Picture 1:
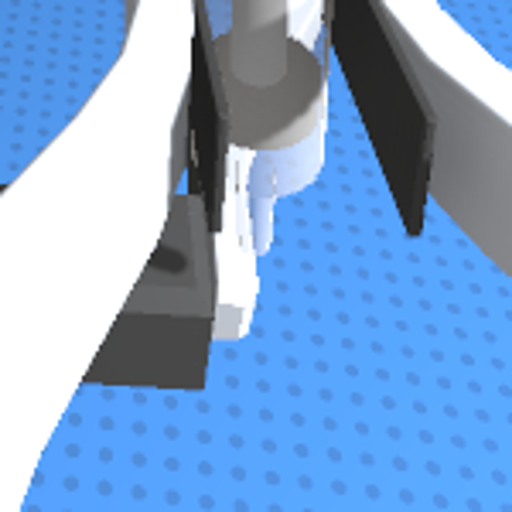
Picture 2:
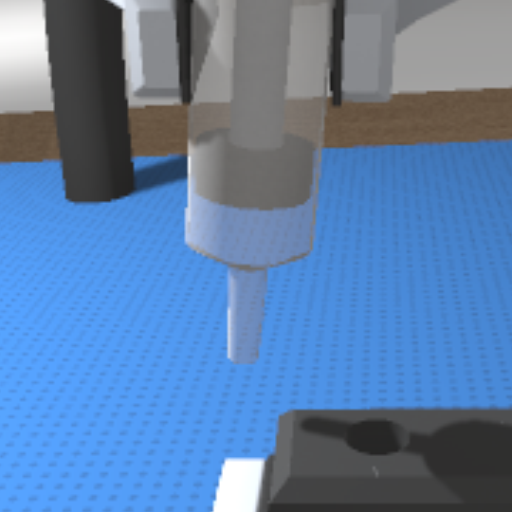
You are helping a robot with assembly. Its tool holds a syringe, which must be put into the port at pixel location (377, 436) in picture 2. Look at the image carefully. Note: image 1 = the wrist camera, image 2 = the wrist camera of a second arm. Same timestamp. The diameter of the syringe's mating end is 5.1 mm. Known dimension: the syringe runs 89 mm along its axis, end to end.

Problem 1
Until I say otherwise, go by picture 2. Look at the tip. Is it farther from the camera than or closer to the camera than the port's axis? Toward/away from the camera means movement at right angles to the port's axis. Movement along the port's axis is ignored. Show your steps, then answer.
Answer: Picture 2: tip at (242, 357), port at (377, 436)
Picture 1: tip at (254, 243), port at (111, 240)
Let g be the gap along the axis, d the offset away from picture 2's camera, and s the offset to the right in picture 2
s ≈ -17.5 mm
In picture 2 it looks 10.1 mm out along the axis: 0.84 g + 0.53 d + 0.04 s = 10.1
In picture 1 it looks 1.7 mm out along the axis: 0.67 g - 0.74 d - 0.09 s = 1.7
Solving: g = 8.3 mm, d = 7.3 mm
=> Farther
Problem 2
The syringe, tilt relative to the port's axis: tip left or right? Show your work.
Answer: Tip at (242, 357)
30 mm back along its center line: (256, 135)
If it were straight, that would be at (230, 135)
The difference has a component of 25.6 px right
At about 8.37 px/mm, that's 25.6 / 8.37 = 3.1 mm
Its back end leans asin(3.1 / 30) = 6° that way, so its tip points left
=> Left
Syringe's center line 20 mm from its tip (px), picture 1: (257, 126)
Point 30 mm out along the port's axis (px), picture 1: (126, 70)
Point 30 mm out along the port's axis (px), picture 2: (380, 218)
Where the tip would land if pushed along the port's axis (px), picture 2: (245, 411)
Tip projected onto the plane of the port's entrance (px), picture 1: (246, 288)
